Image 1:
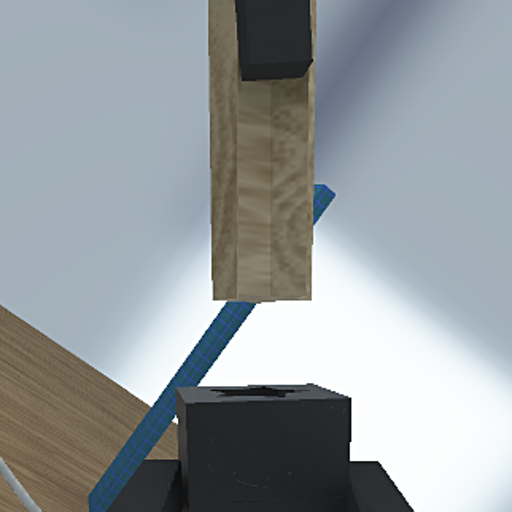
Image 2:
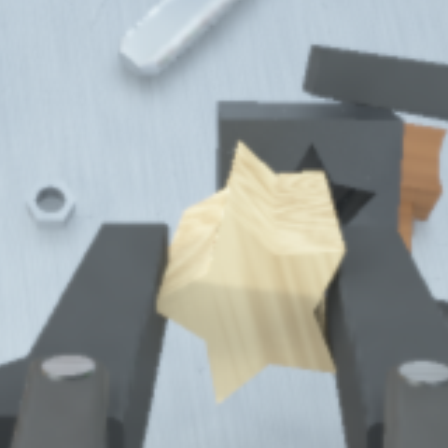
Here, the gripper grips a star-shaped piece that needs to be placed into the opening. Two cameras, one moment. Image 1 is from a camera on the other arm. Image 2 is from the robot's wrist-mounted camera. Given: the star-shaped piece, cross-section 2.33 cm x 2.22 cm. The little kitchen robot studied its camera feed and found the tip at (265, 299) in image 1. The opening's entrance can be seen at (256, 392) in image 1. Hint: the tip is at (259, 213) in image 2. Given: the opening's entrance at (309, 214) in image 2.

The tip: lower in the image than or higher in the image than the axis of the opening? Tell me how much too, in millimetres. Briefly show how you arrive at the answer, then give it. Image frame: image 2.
Tip at (259, 213), opening at (309, 214)
Gap along the axis ≈ 19.6 mm
Pushed straight in, it lands at (253, 192)
Its miss has a component of 21.3 px up in the image
Scale that way ≈ 5.56 px/mm
Offset = 21.3 / 5.56 = 3.8 mm
Final answer: 3.8 mm higher
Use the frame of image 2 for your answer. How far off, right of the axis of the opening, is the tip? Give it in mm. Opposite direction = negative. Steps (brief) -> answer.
Tip at (259, 213), opening at (309, 214)
Gap along the axis ≈ 19.6 mm
Pushed straight in, it lands at (253, 192)
Its miss has a component of 55.5 px left
Scale that way ≈ 5.6 px/mm
Offset = 55.5 / 5.6 = 9.9 mm
Final answer: -9.9
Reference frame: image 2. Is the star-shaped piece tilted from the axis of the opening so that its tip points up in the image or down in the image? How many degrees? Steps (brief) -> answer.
Tip at (259, 213)
50 mm back along its center line: (255, 282)
If it were straight, that would be at (280, 288)
The difference has a component of 6.1 px up in the image
At about 7.79 px/mm, that's 6.1 / 7.79 = 0.8 mm
Its tail end leans asin(0.8 / 50) = 1° that way, so its tip points down in the image
Final answer: 1° down
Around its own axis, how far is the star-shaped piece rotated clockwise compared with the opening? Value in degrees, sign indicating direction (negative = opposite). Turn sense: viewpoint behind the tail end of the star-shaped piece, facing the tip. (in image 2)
-17
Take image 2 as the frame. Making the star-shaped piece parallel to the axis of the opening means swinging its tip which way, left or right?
Left
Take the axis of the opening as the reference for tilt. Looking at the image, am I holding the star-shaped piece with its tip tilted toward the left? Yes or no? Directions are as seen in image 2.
No
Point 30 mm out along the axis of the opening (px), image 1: (255, 245)
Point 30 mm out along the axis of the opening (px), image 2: (326, 250)
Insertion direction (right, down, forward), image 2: [0.00, -0.30, 0.95]
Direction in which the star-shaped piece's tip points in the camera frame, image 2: [0.06, -0.29, 0.96]
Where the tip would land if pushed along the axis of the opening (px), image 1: (265, 387)
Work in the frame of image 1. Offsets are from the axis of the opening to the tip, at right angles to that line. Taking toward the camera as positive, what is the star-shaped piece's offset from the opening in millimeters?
-10.5 mm
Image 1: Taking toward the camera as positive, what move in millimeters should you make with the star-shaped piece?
10.5 mm
